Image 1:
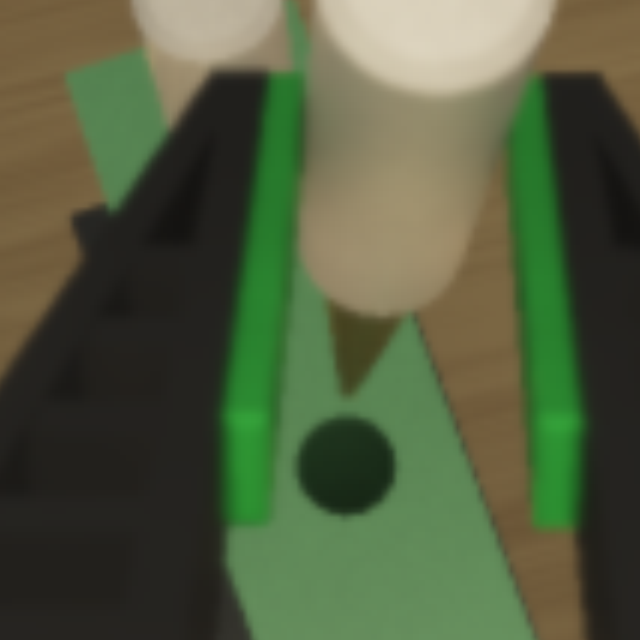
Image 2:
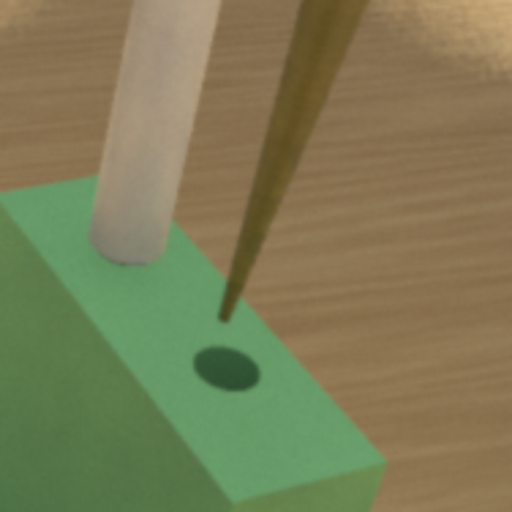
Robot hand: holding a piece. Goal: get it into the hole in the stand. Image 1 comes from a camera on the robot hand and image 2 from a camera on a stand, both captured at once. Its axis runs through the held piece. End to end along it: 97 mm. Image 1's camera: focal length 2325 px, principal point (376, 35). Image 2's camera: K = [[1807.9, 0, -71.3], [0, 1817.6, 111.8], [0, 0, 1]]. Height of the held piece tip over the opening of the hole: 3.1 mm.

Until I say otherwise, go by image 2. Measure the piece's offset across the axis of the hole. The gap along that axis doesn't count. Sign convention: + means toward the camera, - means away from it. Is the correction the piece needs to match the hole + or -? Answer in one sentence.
The correction is +.
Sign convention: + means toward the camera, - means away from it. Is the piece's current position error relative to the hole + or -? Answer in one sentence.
The error is -.
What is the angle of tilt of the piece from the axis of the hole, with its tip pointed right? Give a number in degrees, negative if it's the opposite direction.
-3.9
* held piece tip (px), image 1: (348, 389)
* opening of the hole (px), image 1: (346, 465)
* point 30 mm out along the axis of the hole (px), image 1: (337, 384)
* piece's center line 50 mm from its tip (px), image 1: (379, 241)
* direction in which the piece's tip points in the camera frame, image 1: [-0.05, 0.32, 0.95]
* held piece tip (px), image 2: (223, 318)
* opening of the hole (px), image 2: (226, 368)
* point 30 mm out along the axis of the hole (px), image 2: (281, 159)
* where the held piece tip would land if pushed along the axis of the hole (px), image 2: (218, 338)
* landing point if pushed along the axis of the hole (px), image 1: (348, 397)
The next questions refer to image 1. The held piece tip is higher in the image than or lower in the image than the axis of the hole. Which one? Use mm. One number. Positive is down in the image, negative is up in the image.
-5.5
